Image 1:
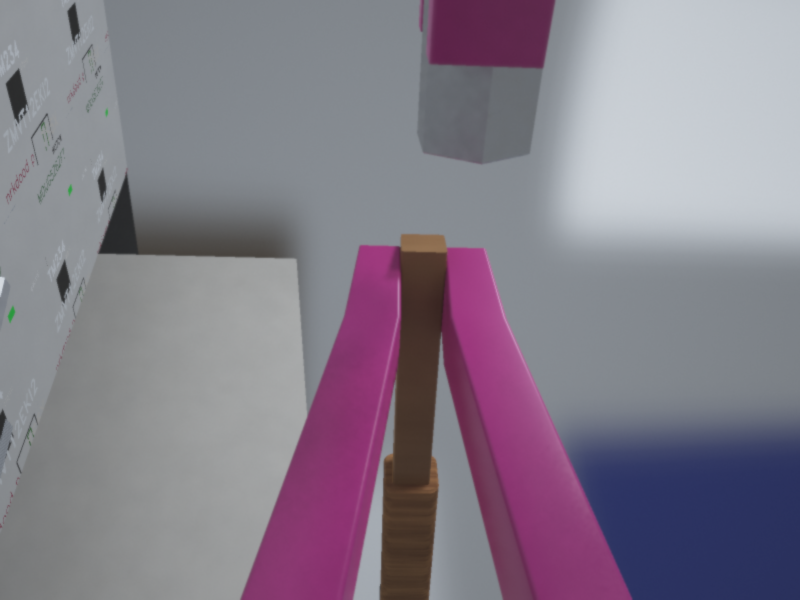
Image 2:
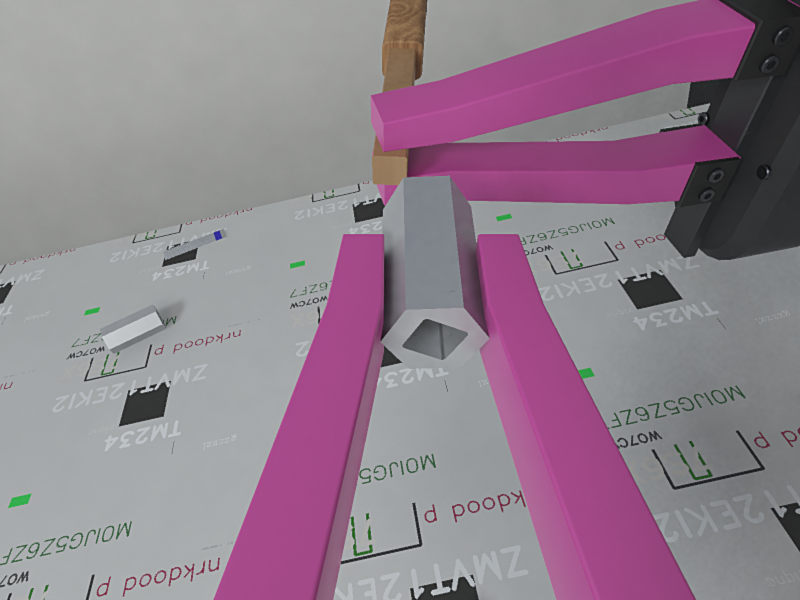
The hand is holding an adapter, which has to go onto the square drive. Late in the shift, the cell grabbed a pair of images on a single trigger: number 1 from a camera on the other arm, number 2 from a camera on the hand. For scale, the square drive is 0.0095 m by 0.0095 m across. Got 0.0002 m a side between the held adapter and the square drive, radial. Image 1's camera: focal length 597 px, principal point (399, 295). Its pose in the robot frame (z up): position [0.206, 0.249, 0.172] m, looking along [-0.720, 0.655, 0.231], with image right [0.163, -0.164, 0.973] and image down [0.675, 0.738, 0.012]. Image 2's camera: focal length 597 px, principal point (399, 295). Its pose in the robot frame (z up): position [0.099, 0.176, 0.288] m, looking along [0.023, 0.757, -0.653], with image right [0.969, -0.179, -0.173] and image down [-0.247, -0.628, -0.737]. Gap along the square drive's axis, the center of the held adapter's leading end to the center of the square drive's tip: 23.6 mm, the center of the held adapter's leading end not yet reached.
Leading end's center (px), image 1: (471, 144)
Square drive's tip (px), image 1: (423, 242)
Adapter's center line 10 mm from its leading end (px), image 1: (477, 86)
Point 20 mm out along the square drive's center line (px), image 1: (428, 148)
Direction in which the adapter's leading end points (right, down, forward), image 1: [-0.04, 0.85, 0.52]
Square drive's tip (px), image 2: (389, 170)
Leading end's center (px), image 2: (426, 207)
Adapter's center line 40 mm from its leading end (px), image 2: (434, 336)
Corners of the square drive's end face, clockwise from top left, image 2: (371, 155), (406, 157), (406, 185), (372, 184)
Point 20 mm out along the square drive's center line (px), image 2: (383, 217)
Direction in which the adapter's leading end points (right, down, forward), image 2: [-0.01, -0.73, 0.68]
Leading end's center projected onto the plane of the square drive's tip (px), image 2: (429, 151)
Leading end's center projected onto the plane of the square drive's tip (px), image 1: (460, 265)
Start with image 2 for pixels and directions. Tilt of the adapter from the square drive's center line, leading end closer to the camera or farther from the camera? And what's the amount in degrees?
Farther, 0.3°
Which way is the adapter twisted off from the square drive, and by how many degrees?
Clockwise, 27.0°
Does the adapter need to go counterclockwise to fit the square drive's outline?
Yes
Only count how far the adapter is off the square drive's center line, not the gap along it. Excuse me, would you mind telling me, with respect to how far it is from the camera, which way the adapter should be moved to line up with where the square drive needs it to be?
Farther from the camera
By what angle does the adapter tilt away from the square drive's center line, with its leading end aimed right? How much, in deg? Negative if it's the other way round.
-3.7
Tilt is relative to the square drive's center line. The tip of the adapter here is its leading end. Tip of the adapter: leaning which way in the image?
Left
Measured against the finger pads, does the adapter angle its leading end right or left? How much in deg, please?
0.0°
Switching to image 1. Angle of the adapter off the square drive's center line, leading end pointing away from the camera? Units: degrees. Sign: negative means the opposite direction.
3.7
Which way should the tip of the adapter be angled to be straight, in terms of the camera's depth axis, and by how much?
Toward the camera, 3.7°
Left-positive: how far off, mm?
-7.8 mm
